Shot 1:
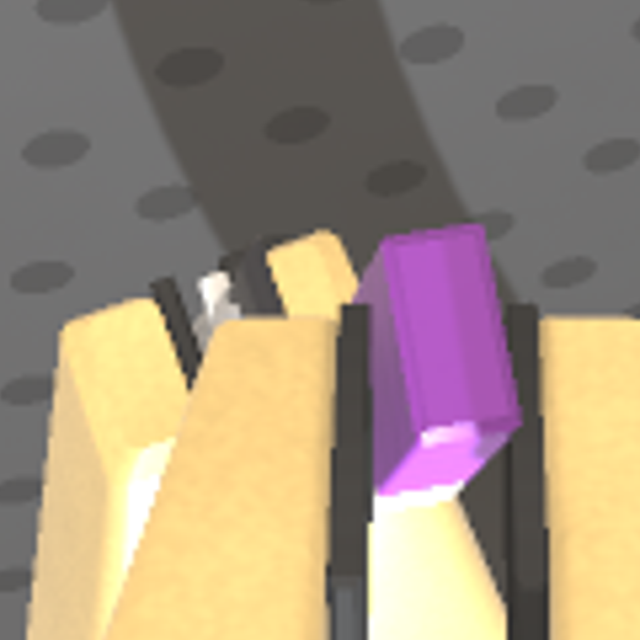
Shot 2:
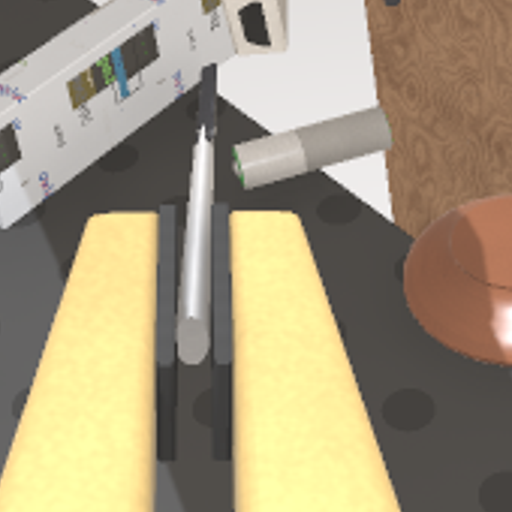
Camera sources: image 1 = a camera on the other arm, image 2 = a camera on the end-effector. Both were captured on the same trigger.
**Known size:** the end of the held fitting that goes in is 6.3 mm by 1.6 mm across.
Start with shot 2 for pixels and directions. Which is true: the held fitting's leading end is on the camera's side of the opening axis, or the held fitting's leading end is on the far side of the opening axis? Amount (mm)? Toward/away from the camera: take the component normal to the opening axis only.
9 mm to the far side
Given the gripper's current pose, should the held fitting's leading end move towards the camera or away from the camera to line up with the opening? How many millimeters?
9 mm towards
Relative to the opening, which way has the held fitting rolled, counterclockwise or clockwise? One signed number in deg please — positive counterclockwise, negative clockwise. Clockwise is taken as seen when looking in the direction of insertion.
-10.4
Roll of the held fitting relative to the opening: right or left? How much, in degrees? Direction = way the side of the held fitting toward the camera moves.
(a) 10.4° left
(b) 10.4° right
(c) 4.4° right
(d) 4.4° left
b
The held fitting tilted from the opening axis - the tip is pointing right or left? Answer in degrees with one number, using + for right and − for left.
+1.5
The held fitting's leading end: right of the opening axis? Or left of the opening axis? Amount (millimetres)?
4 mm left
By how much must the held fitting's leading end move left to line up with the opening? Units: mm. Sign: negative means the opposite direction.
-4
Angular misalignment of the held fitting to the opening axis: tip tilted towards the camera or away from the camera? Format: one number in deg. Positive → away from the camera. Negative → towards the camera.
-0.2
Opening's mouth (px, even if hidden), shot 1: [390, 417]
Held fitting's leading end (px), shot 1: [266, 293]
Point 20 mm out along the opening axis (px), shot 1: [350, 472]
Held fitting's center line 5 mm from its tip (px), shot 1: [256, 312]
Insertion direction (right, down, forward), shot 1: [0.14, -0.41, -0.90]
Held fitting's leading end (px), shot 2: [209, 80]
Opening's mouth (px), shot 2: [254, 25]
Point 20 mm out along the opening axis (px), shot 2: [251, 214]
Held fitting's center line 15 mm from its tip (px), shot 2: [199, 217]
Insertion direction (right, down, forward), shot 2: [0.01, -0.72, 0.69]
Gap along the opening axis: 0 mm
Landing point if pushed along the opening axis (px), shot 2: [209, 78]
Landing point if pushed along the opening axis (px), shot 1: [266, 292]
